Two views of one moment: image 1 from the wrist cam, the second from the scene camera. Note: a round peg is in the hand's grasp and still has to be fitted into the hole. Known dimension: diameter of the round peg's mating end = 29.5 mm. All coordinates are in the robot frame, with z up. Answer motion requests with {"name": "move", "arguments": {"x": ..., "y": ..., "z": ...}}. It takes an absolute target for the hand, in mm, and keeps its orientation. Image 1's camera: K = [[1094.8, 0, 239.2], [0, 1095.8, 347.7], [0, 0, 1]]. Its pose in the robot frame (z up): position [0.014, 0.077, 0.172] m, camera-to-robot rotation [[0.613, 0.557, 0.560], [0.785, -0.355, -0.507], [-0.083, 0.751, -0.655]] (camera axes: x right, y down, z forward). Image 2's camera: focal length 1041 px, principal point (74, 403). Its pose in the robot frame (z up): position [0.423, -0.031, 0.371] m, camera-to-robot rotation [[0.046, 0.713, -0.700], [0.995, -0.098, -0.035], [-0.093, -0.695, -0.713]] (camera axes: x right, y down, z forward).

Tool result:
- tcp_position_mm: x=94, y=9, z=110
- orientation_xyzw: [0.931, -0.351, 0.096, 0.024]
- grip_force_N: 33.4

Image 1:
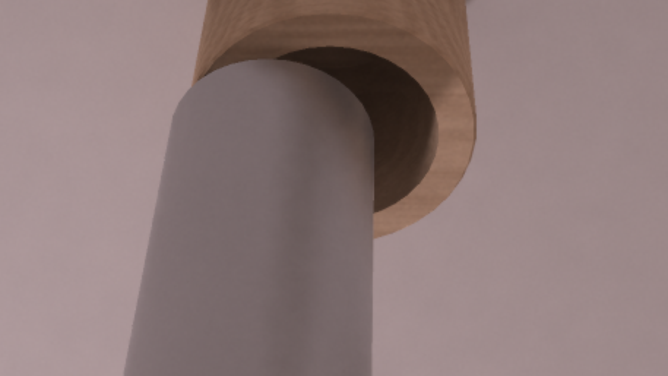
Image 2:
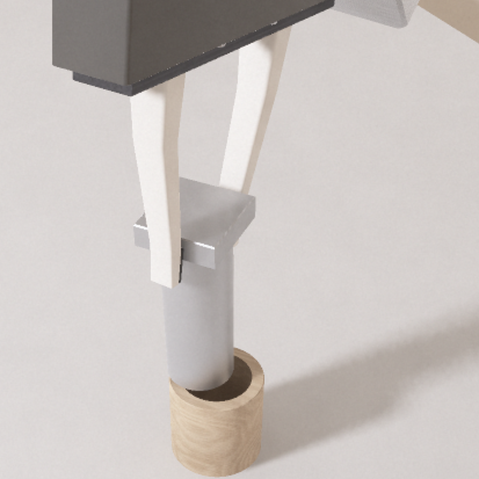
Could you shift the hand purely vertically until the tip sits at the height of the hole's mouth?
{"name": "move", "arguments": {"x": 94, "y": 9, "z": 108}}

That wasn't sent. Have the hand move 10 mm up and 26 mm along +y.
{"name": "move", "arguments": {"x": 94, "y": 35, "z": 120}}
